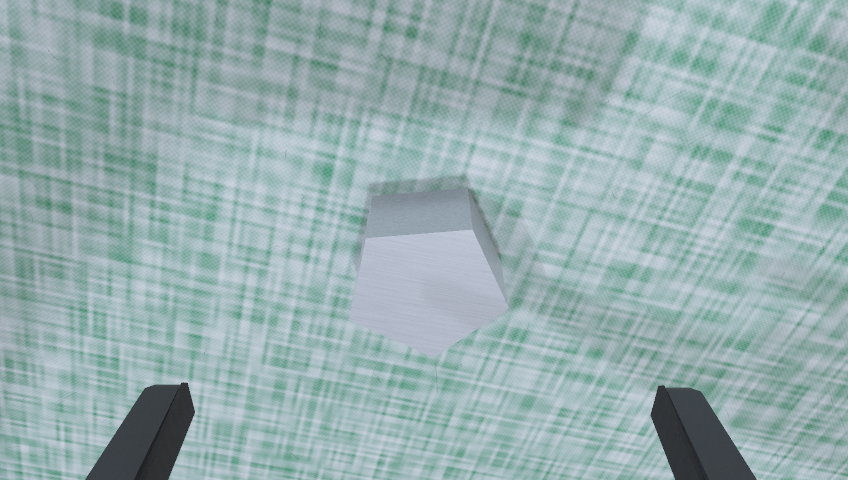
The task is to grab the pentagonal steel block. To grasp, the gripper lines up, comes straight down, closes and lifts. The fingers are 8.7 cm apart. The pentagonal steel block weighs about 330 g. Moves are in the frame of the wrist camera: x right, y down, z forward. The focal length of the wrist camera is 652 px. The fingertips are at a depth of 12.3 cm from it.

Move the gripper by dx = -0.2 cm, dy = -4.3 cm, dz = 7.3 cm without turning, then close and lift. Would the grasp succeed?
No.

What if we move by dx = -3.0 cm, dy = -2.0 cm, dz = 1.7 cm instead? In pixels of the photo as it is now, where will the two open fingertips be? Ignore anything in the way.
(79, 285) and (486, 287)
